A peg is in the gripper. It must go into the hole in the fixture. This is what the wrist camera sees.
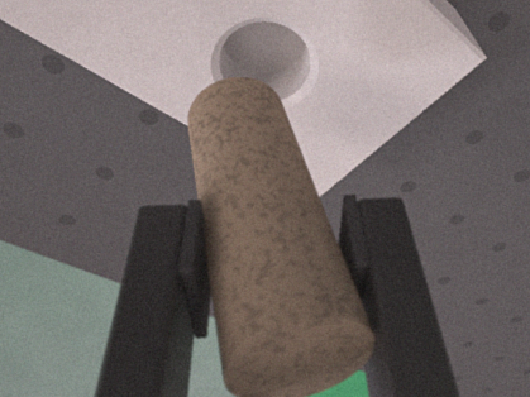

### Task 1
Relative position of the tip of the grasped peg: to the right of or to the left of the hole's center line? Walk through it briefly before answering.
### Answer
Tip at (236, 119), hole at (265, 68)
Gap along the axis ≈ 21.4 mm
Pushed straight in, it lands at (239, 69)
Its miss has a component of 25.8 px left
Scale that way ≈ 3.9 px/mm
Offset = 25.8 / 3.9 = 6.6 mm
=> Left
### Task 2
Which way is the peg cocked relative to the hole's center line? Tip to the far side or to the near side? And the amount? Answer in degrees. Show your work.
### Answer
If it were straight, the peg would be seen about 37° from end-on
It's seen about 36° from end-on
Its rear end leans 37 - 36 = 1° to the near side, so its tip points to the far side
=> Far side, 1 deg
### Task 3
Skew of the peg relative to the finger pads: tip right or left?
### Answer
Left
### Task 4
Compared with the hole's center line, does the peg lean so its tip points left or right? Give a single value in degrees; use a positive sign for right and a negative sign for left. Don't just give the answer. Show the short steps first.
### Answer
Tip at (236, 119)
50 mm back along its center line: (285, 302)
If it were straight, that would be at (226, 314)
The difference has a component of 58.6 px right
At about 6.51 px/mm, that's 58.6 / 6.51 = 9.0 mm
Its rear end leans asin(9.0 / 50) = 10° that way, so its tip points left
=> -10
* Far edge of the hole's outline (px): (263, 106)
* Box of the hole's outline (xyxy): [218, 25, 311, 106]
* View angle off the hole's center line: 31 deg
